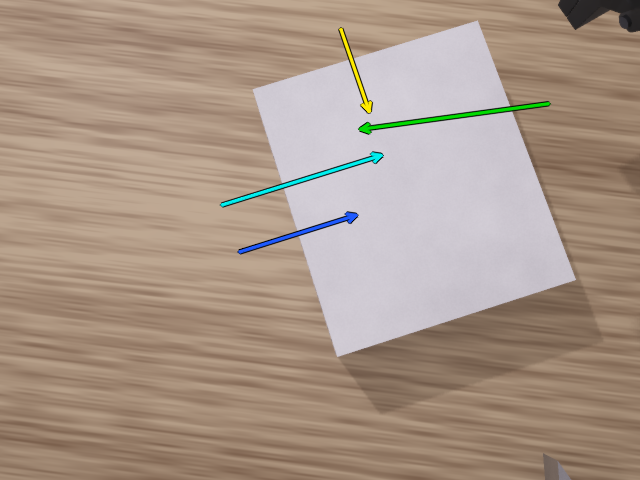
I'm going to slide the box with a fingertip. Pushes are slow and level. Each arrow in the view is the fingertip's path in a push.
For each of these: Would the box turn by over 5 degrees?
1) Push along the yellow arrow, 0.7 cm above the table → No.
